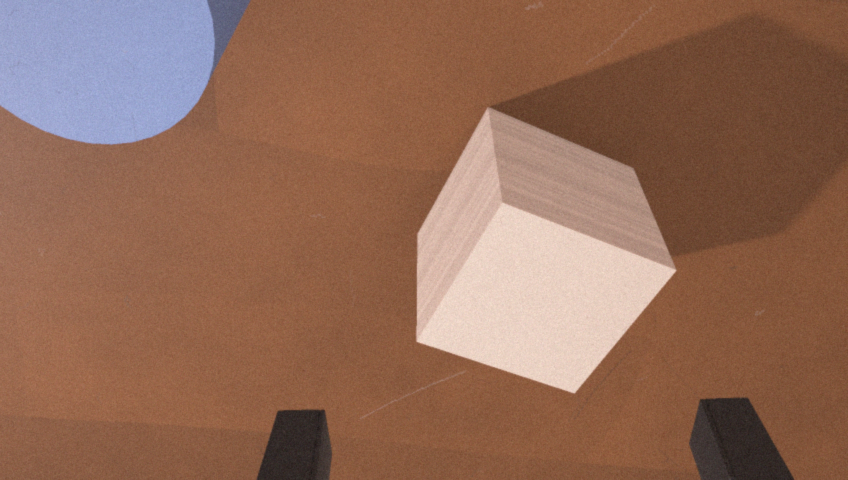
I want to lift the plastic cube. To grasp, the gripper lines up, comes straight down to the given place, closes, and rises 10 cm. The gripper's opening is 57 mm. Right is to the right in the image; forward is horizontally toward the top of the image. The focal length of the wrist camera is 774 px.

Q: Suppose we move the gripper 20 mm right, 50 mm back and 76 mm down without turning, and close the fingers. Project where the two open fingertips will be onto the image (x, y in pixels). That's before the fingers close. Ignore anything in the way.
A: (440, 333) and (648, 326)

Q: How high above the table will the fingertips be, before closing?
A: 15 mm

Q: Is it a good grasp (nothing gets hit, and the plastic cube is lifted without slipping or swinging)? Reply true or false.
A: false

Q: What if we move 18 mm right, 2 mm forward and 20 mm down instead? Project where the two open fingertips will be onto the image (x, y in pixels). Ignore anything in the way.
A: (442, 334) and (768, 324)

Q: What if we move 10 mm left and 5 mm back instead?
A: (268, 451) and (625, 441)

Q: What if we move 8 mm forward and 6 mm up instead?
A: (323, 426) and (720, 415)

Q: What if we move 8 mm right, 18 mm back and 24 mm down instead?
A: (387, 395) and (681, 387)
